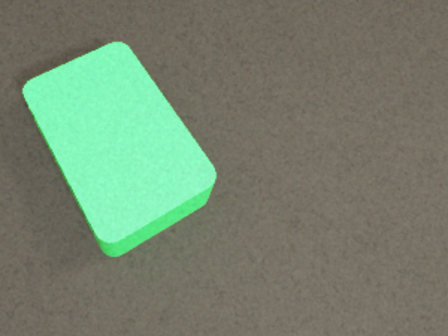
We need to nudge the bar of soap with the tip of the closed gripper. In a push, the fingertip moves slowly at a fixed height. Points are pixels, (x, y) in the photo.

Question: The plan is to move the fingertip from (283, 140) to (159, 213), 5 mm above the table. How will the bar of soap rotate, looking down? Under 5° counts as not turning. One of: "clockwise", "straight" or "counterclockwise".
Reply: clockwise

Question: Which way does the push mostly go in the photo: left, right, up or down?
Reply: left
